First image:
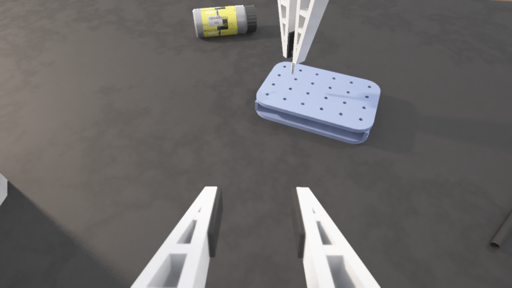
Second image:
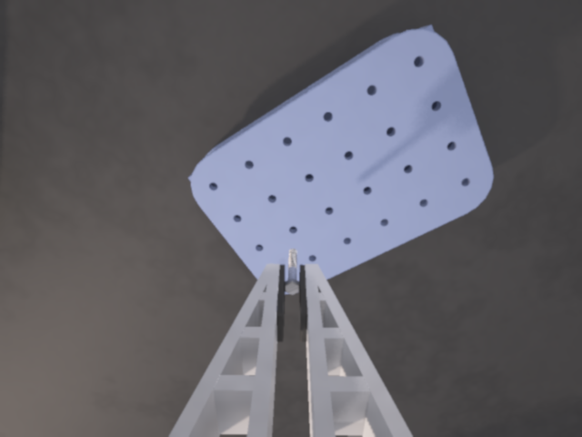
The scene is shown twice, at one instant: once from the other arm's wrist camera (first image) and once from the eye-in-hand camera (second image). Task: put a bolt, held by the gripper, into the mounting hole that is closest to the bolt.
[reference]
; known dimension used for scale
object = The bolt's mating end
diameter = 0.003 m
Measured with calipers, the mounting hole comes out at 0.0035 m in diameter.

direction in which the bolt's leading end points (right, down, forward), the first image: [0.00, 0.67, 0.74]
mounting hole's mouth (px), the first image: (290, 88)
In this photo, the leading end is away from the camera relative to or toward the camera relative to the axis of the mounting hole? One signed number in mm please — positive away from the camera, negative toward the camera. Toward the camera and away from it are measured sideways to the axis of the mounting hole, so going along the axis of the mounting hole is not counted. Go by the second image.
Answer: 0.1
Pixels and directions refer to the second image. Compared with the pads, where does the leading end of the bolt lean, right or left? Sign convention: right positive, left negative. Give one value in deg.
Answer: 1
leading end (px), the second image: (293, 251)
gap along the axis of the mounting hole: 17.1 mm
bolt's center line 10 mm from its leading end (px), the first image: (293, 64)
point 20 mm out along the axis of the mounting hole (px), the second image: (293, 255)
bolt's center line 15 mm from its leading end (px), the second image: (292, 275)
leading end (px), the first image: (292, 73)
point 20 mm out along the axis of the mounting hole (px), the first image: (292, 70)
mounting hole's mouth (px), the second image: (293, 230)
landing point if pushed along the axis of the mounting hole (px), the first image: (290, 88)
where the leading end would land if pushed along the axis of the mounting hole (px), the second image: (293, 230)
